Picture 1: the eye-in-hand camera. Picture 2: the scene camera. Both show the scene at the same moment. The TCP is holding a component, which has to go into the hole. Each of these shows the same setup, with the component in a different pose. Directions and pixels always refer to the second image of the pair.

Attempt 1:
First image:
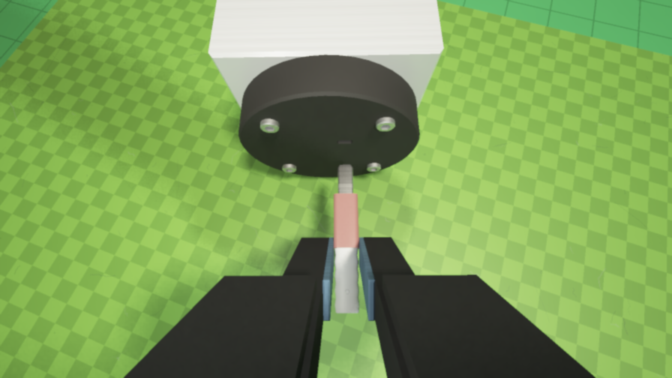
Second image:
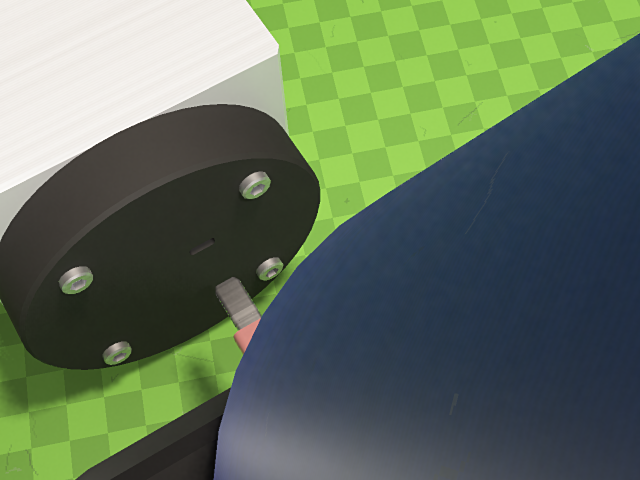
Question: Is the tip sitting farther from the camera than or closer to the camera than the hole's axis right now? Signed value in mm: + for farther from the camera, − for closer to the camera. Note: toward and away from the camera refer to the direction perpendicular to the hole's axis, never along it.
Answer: 0
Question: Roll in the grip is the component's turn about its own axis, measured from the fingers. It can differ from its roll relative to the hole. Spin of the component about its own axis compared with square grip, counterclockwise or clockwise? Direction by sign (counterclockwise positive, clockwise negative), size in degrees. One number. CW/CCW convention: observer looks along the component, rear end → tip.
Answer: 0

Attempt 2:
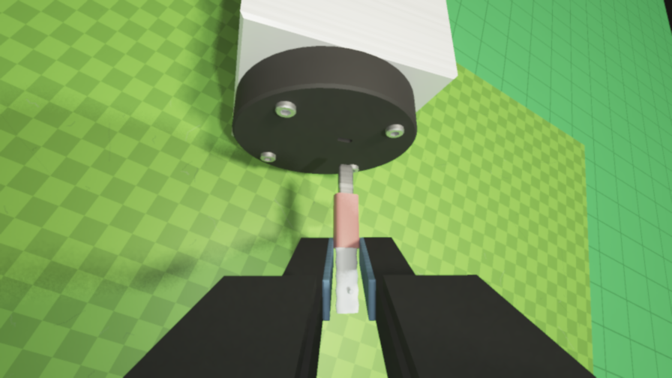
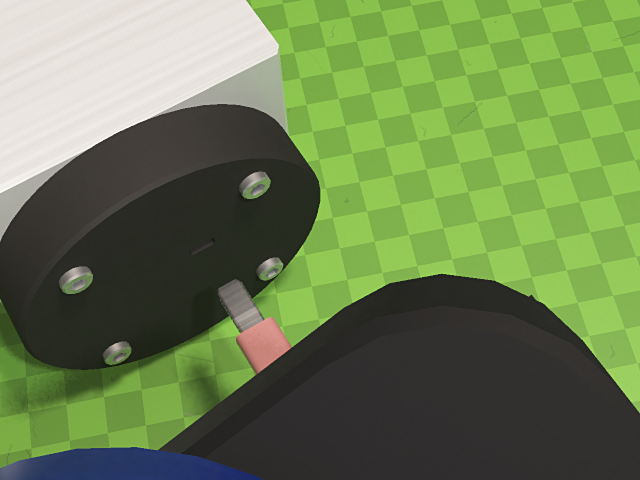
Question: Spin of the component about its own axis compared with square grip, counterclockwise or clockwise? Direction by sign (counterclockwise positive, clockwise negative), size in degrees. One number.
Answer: -22

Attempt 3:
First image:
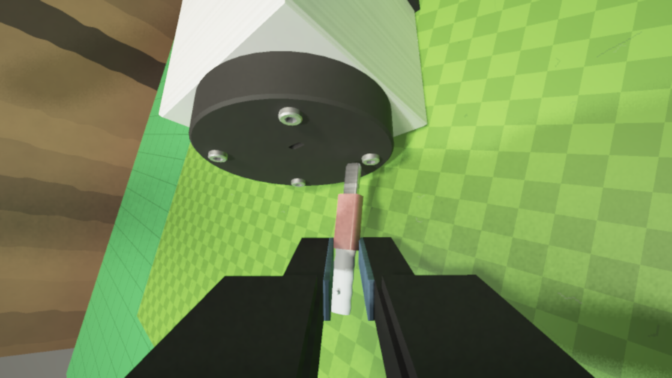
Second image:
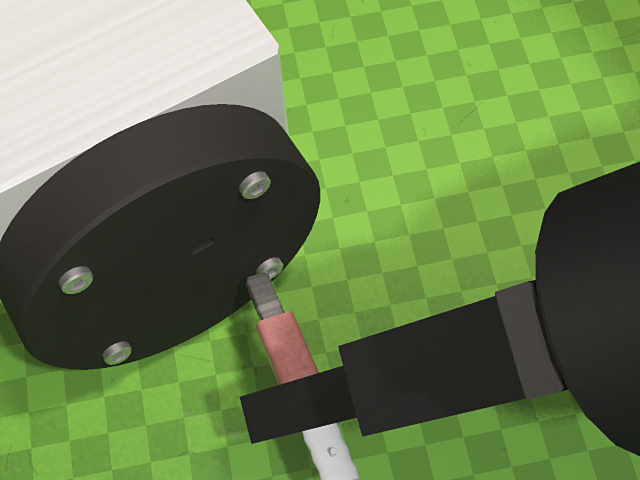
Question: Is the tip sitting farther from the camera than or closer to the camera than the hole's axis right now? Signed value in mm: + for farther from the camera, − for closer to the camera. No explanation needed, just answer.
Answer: +21
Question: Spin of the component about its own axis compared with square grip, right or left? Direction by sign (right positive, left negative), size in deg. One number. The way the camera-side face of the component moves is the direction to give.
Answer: -31
